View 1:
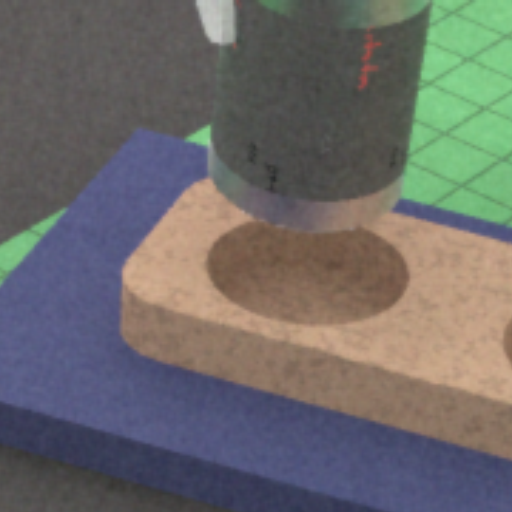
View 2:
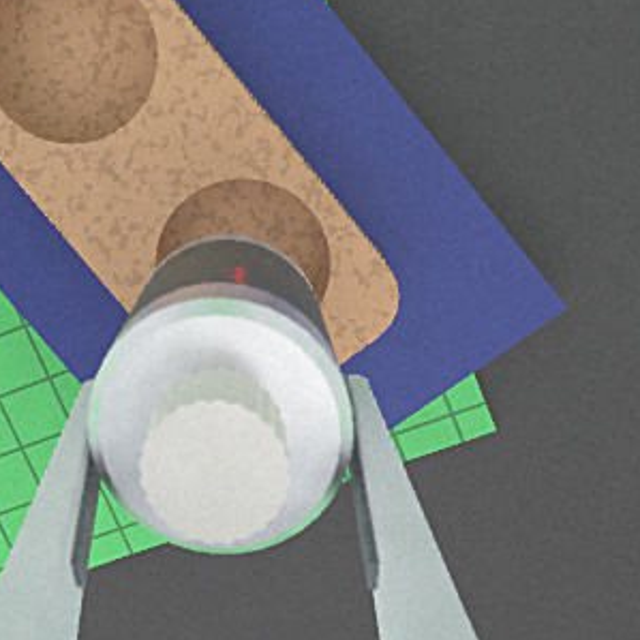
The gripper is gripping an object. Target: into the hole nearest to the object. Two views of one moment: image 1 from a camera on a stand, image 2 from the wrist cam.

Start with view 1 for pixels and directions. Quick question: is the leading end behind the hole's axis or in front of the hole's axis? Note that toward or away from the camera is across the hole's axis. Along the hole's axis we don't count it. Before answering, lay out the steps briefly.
View 1: leading end at (304, 181), hole at (308, 269)
View 2: leading end at (228, 321), hole at (242, 264)
Let g be the gap along the axis, d the offset away from view 1's camera, and s the offset to the right in view 1
s ≈ -2.1 mm
In view 1 it looks 16.6 mm out along the axis: 0.85 g + 0.53 d = 16.6
In view 2 it looks 11.9 mm out along the axis: 0.27 g + 0.81 d - 0.52 s = 11.9
Solving: g = 14.2 mm, d = 8.6 mm
So: Behind

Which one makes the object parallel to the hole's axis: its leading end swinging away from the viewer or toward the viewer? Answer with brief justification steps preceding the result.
Leading end at (304, 181)
30 mm back along its center line: (322, 47)
If it were straight, that would be at (315, 42)
The difference has a component of 4.5 px toward the viewer
At about 2.6 px/mm, that's 4.5 / 2.6 = 1.7 mm
Its back end leans asin(1.7 / 30) = 3° that way, so its leading end points away from the viewer
So: Toward

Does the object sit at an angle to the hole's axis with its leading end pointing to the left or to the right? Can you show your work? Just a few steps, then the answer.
Leading end at (304, 181)
30 mm back along its center line: (322, 47)
If it were straight, that would be at (315, 42)
The difference has a component of 7.9 px to the right
At about 5.37 px/mm, that's 7.9 / 5.37 = 1.5 mm
Its back end leans asin(1.5 / 30) = 3° that way, so its leading end points to the left
So: Left

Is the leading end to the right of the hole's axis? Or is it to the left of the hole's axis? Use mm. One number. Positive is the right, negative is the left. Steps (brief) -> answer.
Leading end at (304, 181), hole at (308, 269)
Gap along the axis ≈ 14.2 mm
Pushed straight in, it lands at (299, 244)
Its miss has a component of 10.6 px to the left
Scale that way ≈ 5.16 px/mm
Offset = 10.6 / 5.16 = 2.1 mm
So: -2.1
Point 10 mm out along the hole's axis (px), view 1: (311, 224)
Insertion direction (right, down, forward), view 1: [-0.10, 0.77, 0.63]
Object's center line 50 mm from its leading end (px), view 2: (219, 412)
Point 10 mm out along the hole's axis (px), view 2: (242, 277)
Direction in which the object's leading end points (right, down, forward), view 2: [0.10, -0.10, 0.99]
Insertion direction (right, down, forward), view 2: [0.09, -0.18, 0.98]
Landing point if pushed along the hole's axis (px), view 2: (229, 299)

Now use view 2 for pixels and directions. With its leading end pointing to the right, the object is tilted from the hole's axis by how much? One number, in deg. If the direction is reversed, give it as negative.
1
